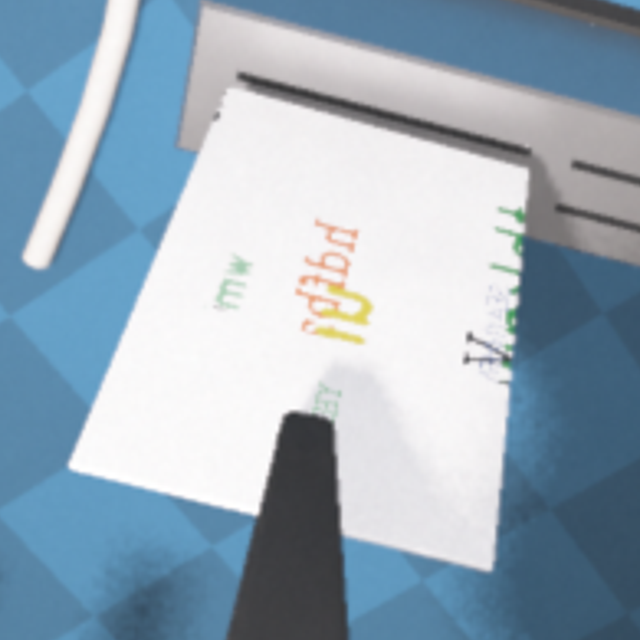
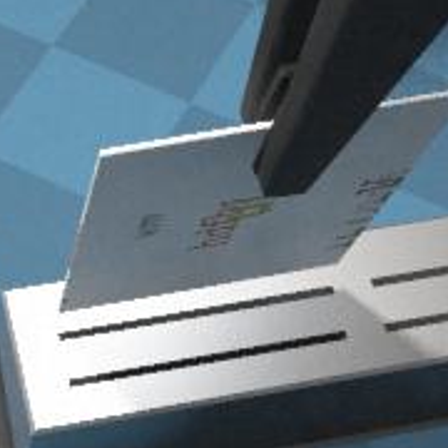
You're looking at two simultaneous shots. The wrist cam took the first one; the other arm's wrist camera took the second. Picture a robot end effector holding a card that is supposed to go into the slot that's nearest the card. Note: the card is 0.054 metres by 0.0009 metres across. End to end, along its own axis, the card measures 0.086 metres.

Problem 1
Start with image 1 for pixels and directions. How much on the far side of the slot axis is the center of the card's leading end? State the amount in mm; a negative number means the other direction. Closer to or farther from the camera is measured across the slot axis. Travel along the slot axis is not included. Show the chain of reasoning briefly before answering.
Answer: Image 1: tip at [379, 129], slot at [385, 114]
Image 2: tip at [198, 286], slot at [197, 313]
Let g be the gap along the axis, d the offset away from image 1's camera, and s the offset to the right in image 1
s ≈ -0.6 mm
In image 1 it looks 2.8 mm out along the axis: 0.45 g + 0.89 d = 2.8
In image 2 it looks 4.7 mm out along the axis: 0.41 g - 0.73 d + 0.54 s = 4.7
Solving: g = 9.4 mm, d = -1.6 mm
Answer: -1.6

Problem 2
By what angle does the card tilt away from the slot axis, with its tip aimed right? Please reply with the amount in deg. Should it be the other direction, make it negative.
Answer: +2

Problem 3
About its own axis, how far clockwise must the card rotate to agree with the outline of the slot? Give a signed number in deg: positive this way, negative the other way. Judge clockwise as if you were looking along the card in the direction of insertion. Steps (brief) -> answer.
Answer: Across its tip, its midline runs from [235, 90] to [520, 168]
Matched to the slot, that would run from [235, 90] to [520, 168]
So it's rolled about 0°
Answer: 0

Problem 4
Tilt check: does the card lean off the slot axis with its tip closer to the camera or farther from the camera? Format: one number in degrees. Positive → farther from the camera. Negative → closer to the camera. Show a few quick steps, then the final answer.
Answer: If it were straight, the card would be seen about 28° from end-on
It's seen about 35° from end-on
Its tail end leans 35 - 28 = 7° farther from the camera, so its tip points closer to the camera
Answer: -7
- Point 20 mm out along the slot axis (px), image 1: [376, 168]
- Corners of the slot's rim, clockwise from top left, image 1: [240, 71], [529, 147], [526, 156], [238, 80]
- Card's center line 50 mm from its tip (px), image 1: [331, 324]
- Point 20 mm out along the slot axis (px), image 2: [212, 270]
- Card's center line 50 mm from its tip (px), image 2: [243, 202]
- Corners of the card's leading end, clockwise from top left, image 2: [64, 308], [328, 261], [329, 265], [65, 313]
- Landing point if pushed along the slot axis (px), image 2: [191, 306]
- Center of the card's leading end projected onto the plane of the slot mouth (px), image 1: [383, 105]
